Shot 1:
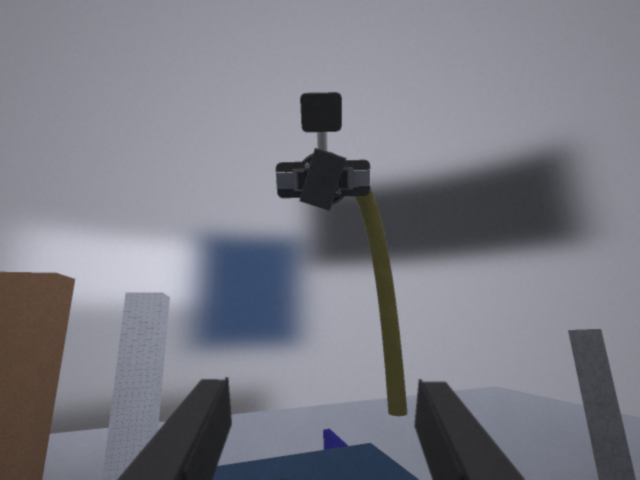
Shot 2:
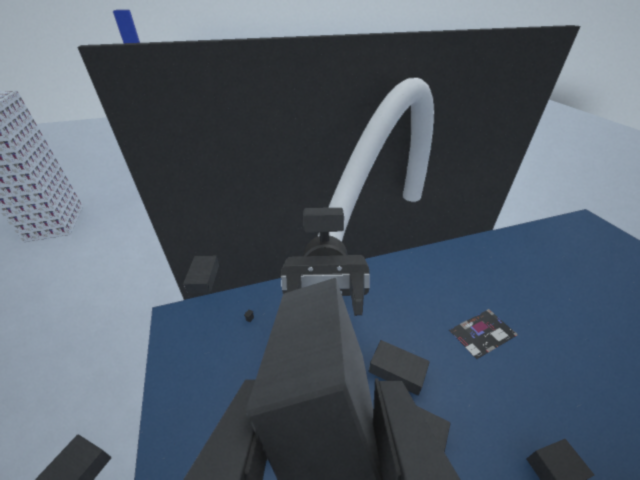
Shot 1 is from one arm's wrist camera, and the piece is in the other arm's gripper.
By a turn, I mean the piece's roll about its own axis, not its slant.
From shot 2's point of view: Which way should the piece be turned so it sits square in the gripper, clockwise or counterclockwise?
clockwise

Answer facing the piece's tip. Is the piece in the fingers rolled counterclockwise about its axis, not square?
no

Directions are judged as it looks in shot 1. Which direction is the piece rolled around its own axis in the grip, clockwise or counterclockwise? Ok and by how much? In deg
clockwise, 19 degrees

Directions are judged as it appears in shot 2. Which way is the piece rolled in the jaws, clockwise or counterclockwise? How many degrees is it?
counterclockwise, 19 degrees

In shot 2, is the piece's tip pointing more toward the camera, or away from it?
away
